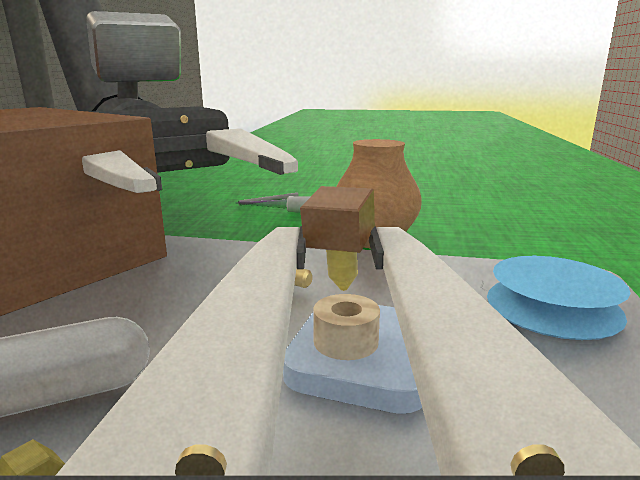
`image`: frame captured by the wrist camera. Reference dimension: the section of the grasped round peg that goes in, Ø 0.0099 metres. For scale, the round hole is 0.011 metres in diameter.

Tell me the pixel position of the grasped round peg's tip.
x=343, y=288

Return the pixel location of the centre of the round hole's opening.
x=346, y=308

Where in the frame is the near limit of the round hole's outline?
x=346, y=316

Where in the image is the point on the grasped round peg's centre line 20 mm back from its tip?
x=340, y=235

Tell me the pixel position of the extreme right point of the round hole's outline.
x=362, y=309

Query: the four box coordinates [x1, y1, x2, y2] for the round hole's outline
[331, 301, 362, 316]

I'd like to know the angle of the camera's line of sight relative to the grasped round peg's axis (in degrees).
58

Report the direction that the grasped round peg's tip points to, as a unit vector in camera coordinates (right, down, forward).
[0.07, 0.89, 0.44]

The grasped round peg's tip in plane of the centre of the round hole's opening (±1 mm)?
No

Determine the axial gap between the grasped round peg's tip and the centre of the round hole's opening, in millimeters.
10.8

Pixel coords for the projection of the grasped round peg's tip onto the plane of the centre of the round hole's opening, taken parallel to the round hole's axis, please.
x=343, y=317

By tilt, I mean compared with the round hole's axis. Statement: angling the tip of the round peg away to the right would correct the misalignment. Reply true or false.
false

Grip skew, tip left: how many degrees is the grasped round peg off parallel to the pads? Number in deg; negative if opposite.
-4

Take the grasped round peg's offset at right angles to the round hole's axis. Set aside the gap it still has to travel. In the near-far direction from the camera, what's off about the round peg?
It's too near the camera.

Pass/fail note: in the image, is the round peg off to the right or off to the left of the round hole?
Off to the left

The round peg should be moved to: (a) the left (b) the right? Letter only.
b

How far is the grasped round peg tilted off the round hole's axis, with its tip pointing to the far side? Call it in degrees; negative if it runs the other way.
7

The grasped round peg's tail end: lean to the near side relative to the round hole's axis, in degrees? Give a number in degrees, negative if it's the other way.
7
